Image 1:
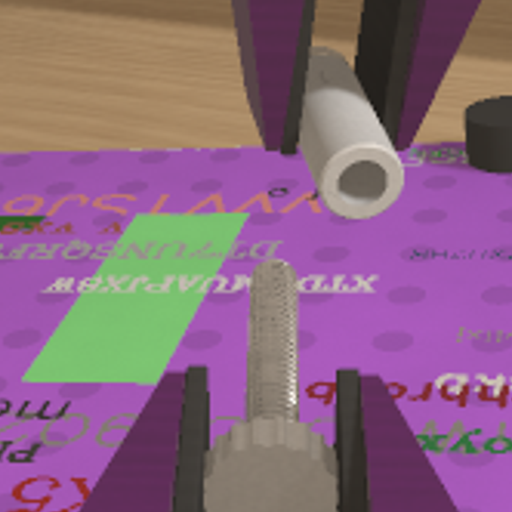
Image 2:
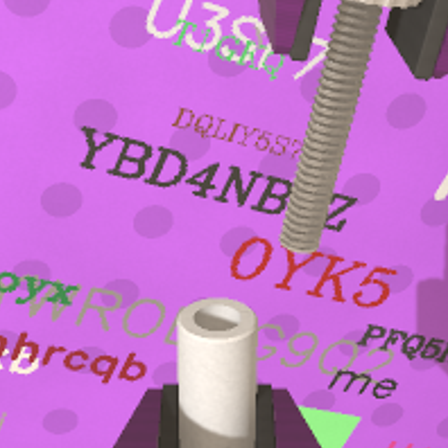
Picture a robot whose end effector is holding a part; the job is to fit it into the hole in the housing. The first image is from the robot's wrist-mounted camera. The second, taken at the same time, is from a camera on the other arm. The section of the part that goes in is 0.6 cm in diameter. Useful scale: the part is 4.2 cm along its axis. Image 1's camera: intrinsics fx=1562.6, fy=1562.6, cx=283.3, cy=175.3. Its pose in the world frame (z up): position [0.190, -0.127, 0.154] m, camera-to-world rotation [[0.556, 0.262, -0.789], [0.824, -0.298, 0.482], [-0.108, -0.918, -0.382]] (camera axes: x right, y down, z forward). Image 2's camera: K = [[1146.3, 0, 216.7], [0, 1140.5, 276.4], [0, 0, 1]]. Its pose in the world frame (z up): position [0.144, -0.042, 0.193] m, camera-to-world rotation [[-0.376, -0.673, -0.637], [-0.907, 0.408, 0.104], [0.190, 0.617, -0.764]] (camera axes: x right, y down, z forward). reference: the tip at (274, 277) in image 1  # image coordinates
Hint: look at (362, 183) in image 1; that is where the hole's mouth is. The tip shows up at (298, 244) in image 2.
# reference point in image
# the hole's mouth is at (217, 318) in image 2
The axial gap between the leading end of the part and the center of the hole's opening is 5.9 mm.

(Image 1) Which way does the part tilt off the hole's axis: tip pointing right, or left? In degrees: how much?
right, 10 degrees
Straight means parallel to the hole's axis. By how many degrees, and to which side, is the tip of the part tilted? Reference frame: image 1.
10° to the right
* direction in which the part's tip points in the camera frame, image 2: [-0.19, 0.85, 0.50]
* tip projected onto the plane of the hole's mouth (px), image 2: (296, 279)
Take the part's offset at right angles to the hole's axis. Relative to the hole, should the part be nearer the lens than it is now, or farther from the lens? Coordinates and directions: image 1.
Nearer
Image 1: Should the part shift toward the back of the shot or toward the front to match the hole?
Toward the front
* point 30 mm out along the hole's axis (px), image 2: (217, 115)
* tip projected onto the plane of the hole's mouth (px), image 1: (265, 253)
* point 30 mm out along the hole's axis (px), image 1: (424, 314)
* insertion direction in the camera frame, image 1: [-0.18, -0.48, 0.86]
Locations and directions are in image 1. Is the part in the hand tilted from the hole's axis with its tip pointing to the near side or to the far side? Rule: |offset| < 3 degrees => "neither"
far side
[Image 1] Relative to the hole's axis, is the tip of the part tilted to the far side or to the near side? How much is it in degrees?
far side, 4 degrees
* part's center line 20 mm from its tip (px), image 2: (331, 115)
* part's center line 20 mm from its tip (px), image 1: (272, 371)
